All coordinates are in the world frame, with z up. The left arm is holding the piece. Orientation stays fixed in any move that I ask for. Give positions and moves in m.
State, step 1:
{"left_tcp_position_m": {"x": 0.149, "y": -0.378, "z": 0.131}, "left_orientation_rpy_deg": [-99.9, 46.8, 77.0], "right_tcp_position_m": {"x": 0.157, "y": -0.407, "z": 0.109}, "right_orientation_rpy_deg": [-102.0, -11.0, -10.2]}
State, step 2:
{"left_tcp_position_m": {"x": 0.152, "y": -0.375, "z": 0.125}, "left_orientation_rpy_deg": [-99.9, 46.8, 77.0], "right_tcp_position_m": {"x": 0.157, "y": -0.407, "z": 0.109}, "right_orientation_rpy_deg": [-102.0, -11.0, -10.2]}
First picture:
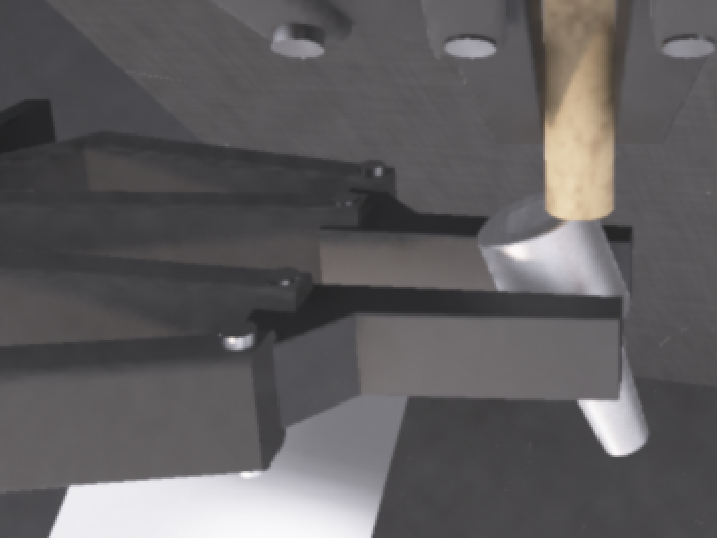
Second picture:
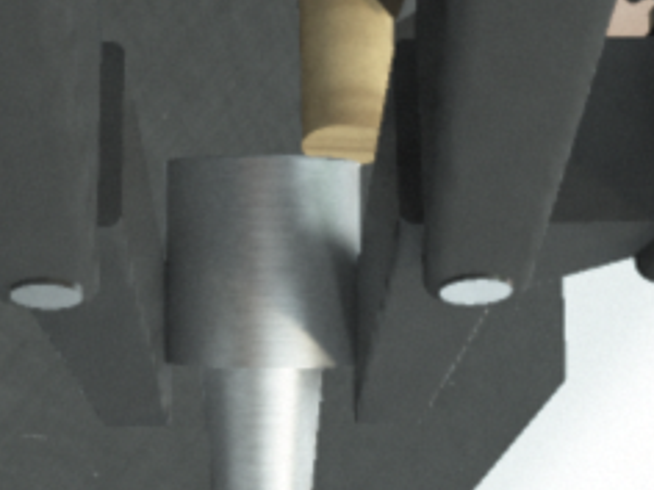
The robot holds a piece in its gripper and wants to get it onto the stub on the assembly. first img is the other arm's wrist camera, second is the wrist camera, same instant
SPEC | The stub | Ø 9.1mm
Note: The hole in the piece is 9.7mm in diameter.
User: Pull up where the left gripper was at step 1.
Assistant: {"x": 0.149, "y": -0.378, "z": 0.131}

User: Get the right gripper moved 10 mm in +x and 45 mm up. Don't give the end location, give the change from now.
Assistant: {"x": 0.010, "y": 0.000, "z": 0.045}
